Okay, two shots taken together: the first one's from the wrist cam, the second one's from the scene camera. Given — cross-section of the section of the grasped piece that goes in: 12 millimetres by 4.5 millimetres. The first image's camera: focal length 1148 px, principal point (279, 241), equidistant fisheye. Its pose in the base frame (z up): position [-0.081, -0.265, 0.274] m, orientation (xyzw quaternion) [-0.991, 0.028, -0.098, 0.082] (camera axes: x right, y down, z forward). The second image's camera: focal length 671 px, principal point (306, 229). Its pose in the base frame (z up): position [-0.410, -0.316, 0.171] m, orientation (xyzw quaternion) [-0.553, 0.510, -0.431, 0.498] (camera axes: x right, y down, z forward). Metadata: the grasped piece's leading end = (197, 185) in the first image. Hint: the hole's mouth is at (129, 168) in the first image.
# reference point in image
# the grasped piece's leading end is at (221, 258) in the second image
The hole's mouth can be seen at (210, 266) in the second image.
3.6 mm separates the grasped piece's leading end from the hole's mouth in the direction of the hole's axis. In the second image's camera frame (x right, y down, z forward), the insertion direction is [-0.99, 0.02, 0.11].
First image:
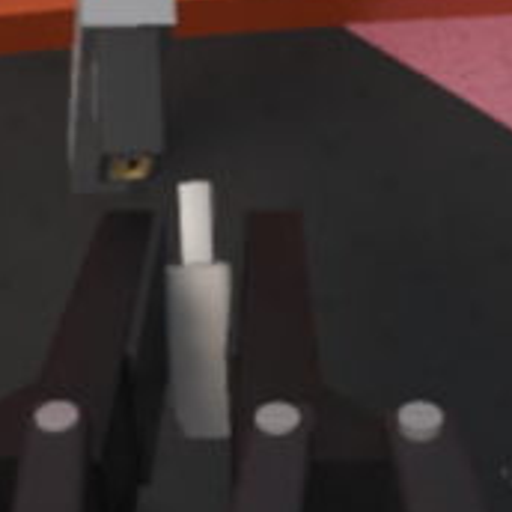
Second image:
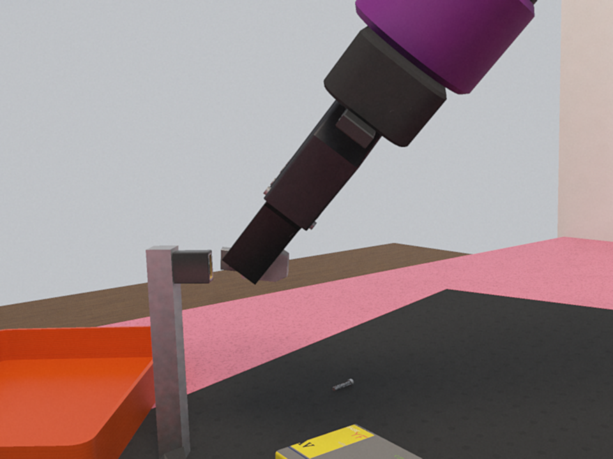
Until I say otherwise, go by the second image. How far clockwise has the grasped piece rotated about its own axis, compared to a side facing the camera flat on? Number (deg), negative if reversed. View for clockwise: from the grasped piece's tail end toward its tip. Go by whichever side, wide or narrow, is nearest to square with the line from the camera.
-23
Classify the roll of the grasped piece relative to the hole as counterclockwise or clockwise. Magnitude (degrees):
Counterclockwise, 12°
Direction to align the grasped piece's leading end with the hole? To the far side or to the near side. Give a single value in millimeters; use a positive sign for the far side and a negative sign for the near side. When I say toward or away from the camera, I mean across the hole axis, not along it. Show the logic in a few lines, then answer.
The second image: tip at (221, 258), hole at (210, 266)
The first image: tip at (197, 185), hole at (129, 168)
Let g be the gap along the axis, d the offset away from the second image's camera, and s the offset downward in the second image
s ≈ -4.3 mm
In the second image it looks 5.7 mm out along the axis: 0.97 g + 0.25 d = 5.7
In the first image it looks 10.0 mm across the axis (right is positive): 0.97 d - 0.25 s = 10.0
Solving: g = 3.5 mm, d = 9.2 mm
Answer: -9.2
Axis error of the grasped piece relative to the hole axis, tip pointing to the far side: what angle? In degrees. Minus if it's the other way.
-1
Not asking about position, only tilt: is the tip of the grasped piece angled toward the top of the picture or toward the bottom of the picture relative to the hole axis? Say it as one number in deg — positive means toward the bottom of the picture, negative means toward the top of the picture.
-6
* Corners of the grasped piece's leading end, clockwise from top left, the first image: (178, 182), (209, 181), (215, 188), (185, 190)
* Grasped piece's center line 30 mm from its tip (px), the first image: (207, 387)
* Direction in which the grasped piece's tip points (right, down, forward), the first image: [-0.05, -1.00, 0.05]
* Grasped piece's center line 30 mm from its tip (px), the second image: (275, 263)
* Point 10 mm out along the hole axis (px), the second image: (229, 266)
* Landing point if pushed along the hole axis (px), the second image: (214, 258)
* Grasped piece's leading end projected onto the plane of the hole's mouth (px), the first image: (196, 162)
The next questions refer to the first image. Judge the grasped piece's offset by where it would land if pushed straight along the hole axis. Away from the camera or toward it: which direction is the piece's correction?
Away from the camera.
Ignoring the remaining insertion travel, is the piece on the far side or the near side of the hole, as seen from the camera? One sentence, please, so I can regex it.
It is on the near side.
